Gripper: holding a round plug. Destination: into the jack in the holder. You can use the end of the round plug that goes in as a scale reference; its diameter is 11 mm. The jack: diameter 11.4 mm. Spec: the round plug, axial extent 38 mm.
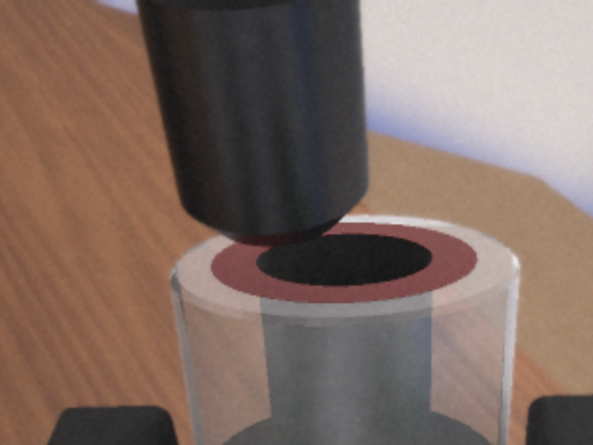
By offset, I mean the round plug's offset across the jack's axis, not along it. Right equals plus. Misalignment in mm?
-3.9 mm

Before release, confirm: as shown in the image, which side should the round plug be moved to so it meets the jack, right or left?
Right

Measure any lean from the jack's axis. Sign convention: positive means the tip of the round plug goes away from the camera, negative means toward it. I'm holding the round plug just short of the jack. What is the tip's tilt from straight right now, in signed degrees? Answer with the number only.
14

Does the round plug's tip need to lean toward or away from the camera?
It needs to lean toward the camera.

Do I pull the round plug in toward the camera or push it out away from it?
Push it out away from the camera, 3.6 mm.

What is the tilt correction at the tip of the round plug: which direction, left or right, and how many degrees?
Left, 2°

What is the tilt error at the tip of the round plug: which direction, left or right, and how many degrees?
Right, 2°

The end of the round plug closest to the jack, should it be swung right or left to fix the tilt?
It should be swung left.
